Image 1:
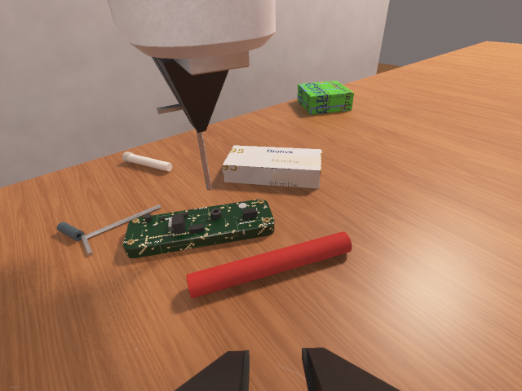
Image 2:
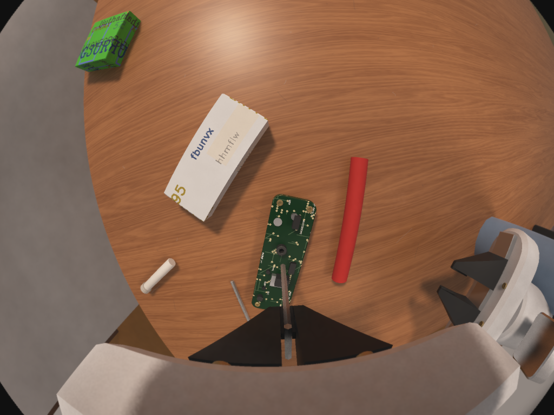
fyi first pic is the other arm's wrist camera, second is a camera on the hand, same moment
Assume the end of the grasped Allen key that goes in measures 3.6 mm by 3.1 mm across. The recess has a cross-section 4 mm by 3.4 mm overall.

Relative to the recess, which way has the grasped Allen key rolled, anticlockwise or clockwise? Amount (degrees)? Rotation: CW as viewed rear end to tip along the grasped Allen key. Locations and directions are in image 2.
Can't tell exactly from this view: probably between 14 degrees clockwise and 35 degrees anticlockwise. I'd look again from closer, or from another side.
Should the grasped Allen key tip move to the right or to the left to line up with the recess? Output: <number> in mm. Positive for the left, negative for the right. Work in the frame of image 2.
0.7
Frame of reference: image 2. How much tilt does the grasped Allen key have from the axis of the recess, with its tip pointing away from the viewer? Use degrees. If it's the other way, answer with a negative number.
0
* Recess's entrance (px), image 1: (215, 211)
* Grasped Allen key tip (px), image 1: (209, 189)
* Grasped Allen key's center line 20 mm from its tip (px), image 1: (204, 163)
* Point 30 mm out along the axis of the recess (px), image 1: (209, 175)
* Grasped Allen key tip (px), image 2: (282, 265)
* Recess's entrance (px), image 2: (281, 251)
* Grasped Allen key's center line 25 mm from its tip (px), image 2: (284, 286)
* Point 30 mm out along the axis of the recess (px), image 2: (282, 270)
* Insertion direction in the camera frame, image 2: [0.01, -0.20, 0.98]
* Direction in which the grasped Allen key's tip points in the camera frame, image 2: [-0.01, -0.20, 0.98]
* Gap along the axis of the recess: 20.1 mm
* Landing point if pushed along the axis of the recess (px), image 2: (282, 253)
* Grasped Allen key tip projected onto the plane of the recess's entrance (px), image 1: (213, 212)
